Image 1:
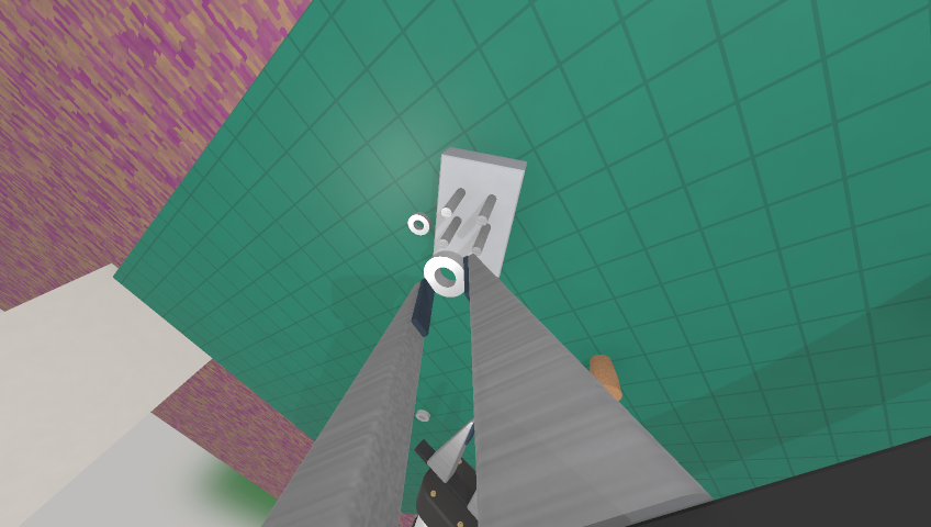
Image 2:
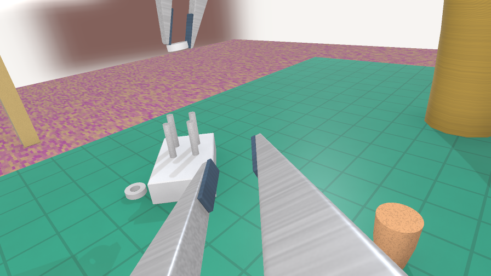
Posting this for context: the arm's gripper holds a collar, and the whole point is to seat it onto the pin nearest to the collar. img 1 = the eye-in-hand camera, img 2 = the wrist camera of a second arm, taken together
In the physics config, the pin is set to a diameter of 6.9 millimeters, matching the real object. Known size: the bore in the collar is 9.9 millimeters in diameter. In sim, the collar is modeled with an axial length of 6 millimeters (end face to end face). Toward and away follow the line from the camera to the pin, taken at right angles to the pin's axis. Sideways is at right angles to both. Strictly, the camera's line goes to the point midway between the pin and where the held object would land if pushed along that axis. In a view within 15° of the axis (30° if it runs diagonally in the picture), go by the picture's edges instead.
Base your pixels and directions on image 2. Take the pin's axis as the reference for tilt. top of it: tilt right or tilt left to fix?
right
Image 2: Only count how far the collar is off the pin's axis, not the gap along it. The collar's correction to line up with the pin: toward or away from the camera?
Toward
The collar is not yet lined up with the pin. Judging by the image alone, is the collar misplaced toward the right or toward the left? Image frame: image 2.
Toward the left
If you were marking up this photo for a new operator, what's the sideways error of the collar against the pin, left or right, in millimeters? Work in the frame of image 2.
Left, 1.9 mm
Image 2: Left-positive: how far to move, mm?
-1.9 mm
